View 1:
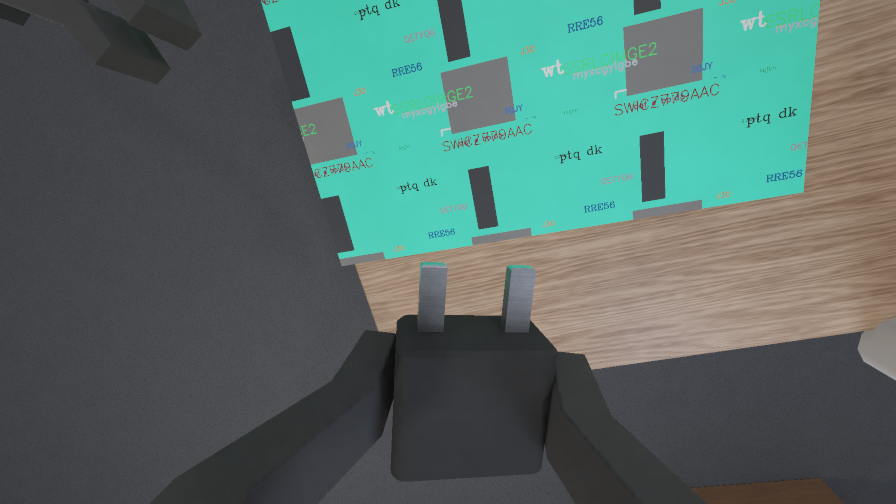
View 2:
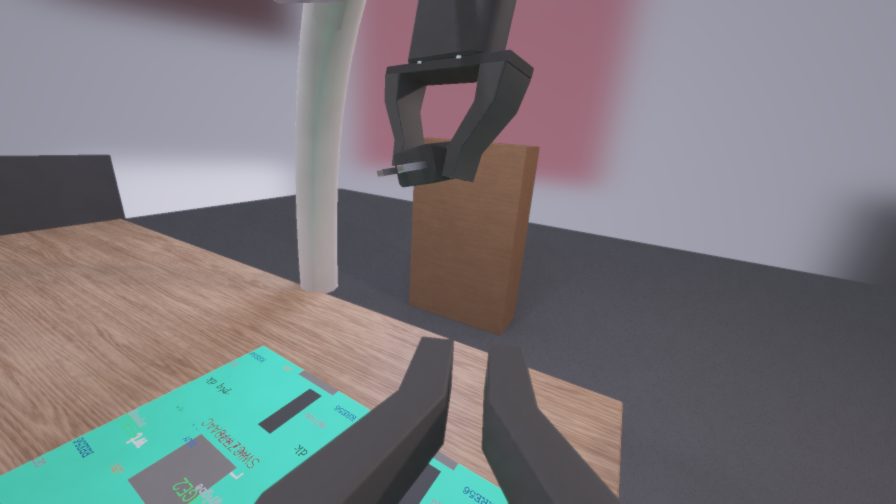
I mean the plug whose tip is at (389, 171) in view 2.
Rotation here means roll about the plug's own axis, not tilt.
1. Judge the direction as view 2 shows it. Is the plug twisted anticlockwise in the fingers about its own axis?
Yes
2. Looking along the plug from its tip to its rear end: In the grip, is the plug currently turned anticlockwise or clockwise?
Anticlockwise
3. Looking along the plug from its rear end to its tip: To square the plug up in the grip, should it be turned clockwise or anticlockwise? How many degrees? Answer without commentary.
14° anticlockwise
